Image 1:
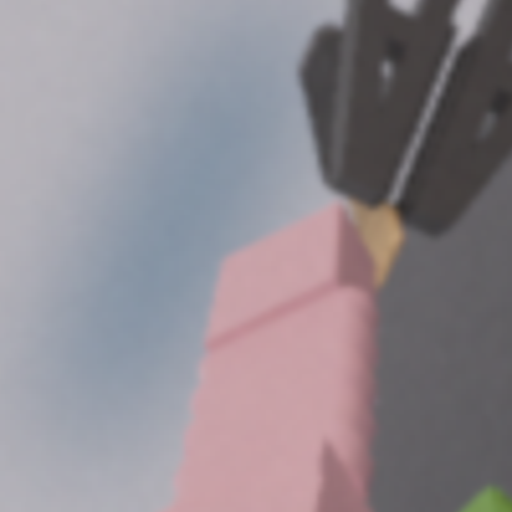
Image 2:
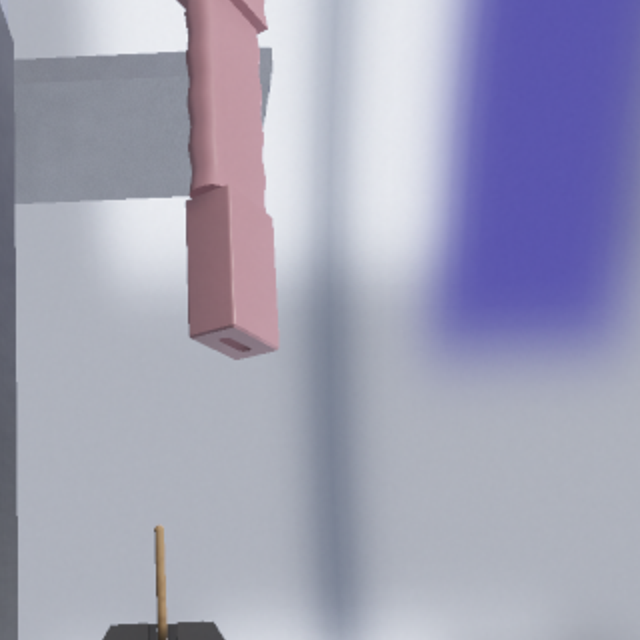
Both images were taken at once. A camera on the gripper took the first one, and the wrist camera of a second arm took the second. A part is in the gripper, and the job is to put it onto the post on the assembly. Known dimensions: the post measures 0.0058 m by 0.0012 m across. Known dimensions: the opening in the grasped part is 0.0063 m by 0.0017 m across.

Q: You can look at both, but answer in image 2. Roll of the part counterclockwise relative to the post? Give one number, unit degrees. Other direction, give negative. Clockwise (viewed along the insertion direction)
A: -36

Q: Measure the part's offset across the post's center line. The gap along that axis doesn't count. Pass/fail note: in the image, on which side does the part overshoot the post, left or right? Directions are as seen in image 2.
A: Right

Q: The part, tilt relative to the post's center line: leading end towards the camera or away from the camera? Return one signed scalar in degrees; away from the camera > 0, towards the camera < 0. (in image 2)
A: -9

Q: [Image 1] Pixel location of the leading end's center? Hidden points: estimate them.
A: (300, 263)

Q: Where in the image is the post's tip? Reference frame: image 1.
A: (387, 261)

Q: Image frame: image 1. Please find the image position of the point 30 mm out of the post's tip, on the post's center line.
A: (413, 342)

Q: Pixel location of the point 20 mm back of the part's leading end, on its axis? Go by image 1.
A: (287, 353)

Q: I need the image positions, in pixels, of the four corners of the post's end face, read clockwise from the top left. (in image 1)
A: (395, 232), (406, 237), (380, 290), (369, 285)

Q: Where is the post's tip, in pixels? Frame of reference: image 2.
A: (159, 525)

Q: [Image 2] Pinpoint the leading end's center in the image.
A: (235, 344)

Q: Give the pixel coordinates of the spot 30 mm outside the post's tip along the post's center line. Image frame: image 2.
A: (151, 291)

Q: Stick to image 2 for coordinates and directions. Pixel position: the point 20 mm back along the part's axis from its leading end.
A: (229, 200)

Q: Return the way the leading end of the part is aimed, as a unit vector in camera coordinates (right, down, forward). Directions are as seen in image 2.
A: [0.02, 0.98, -0.20]

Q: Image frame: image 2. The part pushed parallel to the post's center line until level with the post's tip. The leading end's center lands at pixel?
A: (241, 523)

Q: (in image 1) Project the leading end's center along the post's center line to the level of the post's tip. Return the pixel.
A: (292, 210)

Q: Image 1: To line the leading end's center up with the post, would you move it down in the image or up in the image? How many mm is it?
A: 5 mm down

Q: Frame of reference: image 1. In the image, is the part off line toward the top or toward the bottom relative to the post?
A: Toward the top
